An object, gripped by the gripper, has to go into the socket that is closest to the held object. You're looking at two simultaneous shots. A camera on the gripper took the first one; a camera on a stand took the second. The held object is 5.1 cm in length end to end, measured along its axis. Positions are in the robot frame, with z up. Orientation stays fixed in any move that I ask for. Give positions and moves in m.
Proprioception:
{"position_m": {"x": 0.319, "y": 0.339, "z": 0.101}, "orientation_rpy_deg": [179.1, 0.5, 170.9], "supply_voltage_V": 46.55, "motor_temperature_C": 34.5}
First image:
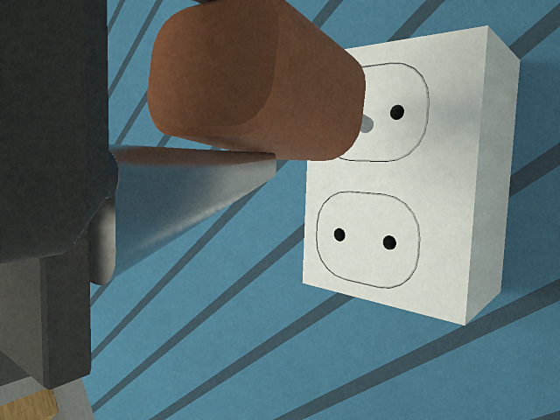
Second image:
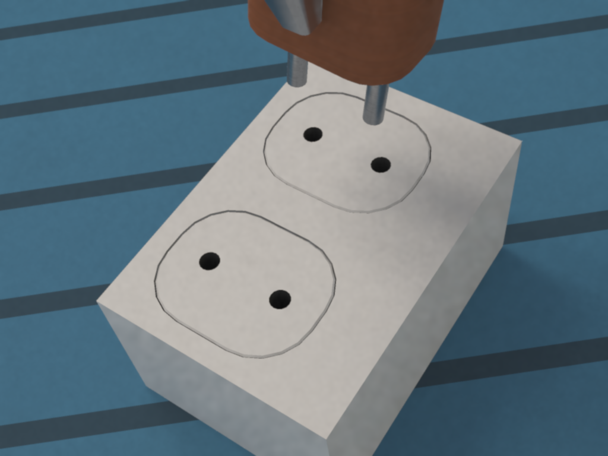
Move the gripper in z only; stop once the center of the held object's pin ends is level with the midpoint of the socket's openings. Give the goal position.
{"x": 0.319, "y": 0.339, "z": 0.077}
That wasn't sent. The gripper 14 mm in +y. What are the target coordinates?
{"x": 0.319, "y": 0.353, "z": 0.101}
